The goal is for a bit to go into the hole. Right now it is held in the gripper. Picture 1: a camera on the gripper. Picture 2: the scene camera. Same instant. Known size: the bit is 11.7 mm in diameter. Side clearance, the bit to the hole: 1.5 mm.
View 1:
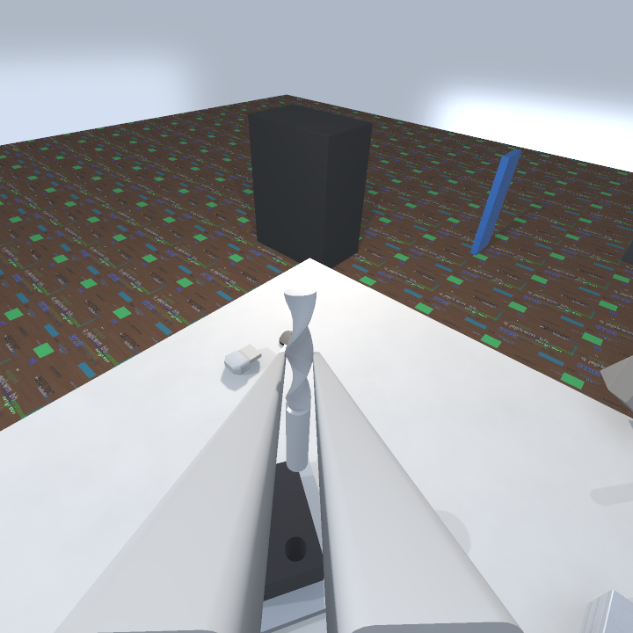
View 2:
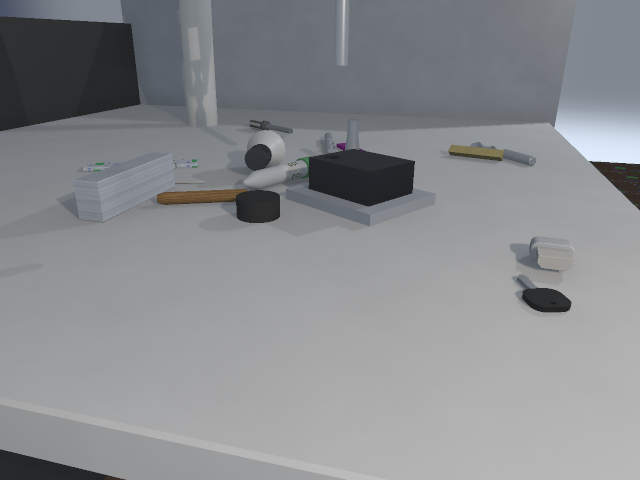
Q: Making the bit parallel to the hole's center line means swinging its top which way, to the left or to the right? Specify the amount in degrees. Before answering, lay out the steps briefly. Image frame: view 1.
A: Leading end at (297, 463)
50 mm back along its center line: (298, 406)
If it were straight, that would be at (297, 407)
The difference has a component of 1.0 px to the right
At about 2.15 px/mm, that's 1.0 / 2.15 = 0.5 mm
Its top leans asin(0.5 / 50) = 1° that way, so its leading end points to the left
So: 1° left
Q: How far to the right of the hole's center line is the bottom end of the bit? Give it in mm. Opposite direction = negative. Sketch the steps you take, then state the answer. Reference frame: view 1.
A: Leading end at (297, 463), hole at (295, 548)
Gap along the axis ≈ 81.3 mm
Pushed straight in, it lands at (297, 524)
Its miss has a component of 1.4 px to the right
Scale that way ≈ 1.49 px/mm
Offset = 1.4 / 1.49 = 0.9 mm
So: 0.9
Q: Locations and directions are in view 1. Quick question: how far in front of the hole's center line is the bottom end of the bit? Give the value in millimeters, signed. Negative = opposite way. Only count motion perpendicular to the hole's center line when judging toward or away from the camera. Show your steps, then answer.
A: View 1: leading end at (297, 463), hole at (295, 548)
View 2: leading end at (341, 66), hole at (331, 157)
Let g be the gap along the axis, d the offset away from view 1's camera, and s the offset to the right in view 1
s ≈ 0.9 mm
In view 1 it looks 40.3 mm out along the axis: 0.32 g + 0.95 d = 40.3
In view 2 it looks 76.7 mm out along the axis: 0.98 g - 0.18 d - 0.11 s = 76.7
Solving: g = 81.1 mm, d = 15.1 mm
So: -15.1
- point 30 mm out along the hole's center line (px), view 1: (295, 530)
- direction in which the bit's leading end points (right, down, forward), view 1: [-0.04, 0.77, 0.64]
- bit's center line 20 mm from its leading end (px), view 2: (341, 41)
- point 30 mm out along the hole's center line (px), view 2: (332, 124)
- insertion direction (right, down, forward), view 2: [-0.01, 0.93, 0.37]
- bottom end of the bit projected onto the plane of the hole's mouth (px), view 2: (338, 160)
